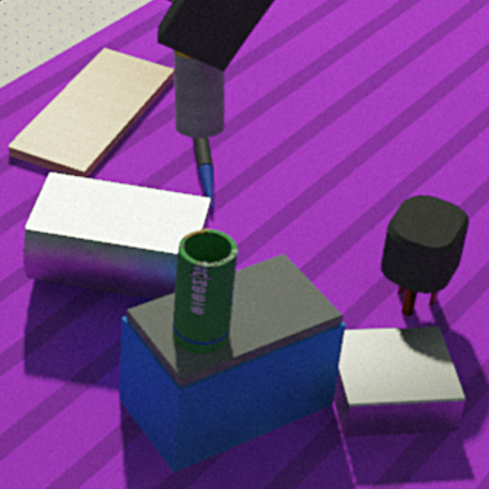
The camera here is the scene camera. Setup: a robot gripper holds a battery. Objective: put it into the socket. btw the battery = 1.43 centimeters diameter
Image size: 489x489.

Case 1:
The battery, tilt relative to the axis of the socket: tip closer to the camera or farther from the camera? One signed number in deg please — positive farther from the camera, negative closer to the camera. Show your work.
If it were straight, the battery would be seen about 54° from end-on
It's seen about 66° from end-on
Its upper end leans 66 - 54 = 12° farther from the camera, so its tip points closer to the camera
So: -12

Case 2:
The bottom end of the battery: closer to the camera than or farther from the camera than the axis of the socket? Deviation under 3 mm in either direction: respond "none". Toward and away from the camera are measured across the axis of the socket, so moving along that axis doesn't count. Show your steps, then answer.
Tip at [200, 128], socket at [207, 247]
Gap along the axis ≈ 43.8 mm
Pushed straight in, it lands at [191, 244]
Its miss has a component of 1.3 px farther from the camera
Scale that way ≈ 2.11 px/mm
Offset = 1.3 / 2.11 = 0.6 mm
So: none

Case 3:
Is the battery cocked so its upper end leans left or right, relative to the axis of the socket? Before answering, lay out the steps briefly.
Tip at [200, 128]
10 mm back along its center line: [199, 96]
If it were straight, that would be at [202, 100]
The difference has a component of 2.8 px left
At about 3.52 px/mm, that's 2.8 / 3.52 = 0.8 mm
Its upper end leans asin(0.8 / 10) = 5° that way, so its tip points right
So: left

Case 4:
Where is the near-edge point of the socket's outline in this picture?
[206, 263]

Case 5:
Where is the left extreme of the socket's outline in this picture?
[183, 245]

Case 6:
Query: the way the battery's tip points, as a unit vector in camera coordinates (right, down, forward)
[0.00, 0.90, 0.44]

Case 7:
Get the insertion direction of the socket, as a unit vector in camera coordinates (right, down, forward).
[-0.08, 0.79, 0.61]

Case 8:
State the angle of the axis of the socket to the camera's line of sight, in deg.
50 deg
